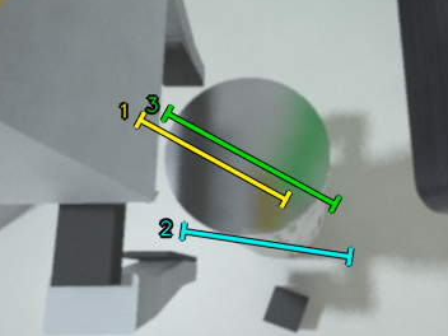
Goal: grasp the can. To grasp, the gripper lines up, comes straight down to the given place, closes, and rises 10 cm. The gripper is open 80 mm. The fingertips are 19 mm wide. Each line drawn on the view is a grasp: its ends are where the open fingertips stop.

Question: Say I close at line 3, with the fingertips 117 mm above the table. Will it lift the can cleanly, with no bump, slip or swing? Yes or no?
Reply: Yes
